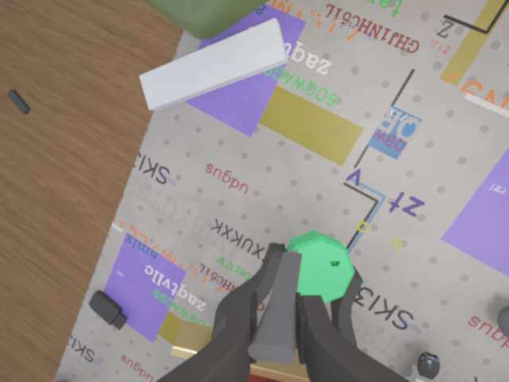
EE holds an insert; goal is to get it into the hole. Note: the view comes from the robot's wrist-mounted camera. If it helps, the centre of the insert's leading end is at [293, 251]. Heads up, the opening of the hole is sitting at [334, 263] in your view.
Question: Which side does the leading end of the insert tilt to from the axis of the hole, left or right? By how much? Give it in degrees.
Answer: right, 13°
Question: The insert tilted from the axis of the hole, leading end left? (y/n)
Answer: no
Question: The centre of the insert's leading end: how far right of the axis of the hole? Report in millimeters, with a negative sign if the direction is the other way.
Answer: -21.4
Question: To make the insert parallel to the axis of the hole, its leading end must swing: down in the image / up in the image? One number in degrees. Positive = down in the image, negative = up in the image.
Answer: 4
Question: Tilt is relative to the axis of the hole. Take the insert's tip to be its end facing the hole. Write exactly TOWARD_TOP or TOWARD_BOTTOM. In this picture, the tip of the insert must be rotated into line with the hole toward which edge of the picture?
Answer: TOWARD_BOTTOM
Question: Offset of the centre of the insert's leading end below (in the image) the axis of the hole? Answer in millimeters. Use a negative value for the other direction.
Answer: -6.6
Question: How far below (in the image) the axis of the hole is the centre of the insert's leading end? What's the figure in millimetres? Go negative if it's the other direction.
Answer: -6.6
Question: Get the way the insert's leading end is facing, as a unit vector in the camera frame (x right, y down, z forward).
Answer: [0.21, -0.18, 0.96]
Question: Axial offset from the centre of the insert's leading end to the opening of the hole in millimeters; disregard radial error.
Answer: 0.7 mm
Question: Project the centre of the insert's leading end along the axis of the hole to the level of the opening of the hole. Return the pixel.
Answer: [293, 251]
